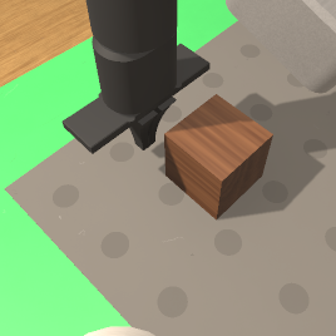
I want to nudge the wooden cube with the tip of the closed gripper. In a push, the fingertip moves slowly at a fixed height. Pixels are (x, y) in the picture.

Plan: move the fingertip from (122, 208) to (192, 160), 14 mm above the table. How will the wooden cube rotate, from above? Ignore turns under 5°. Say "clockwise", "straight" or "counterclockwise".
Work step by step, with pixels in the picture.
In the picture, it goes mostly right.
The center of mass is at (216, 156). Projected to the push's height, it's at (215, 163).
The push's line passes above the center of mass.
Pushing right, above the center of mass, turns it clockwise.
Answer: clockwise
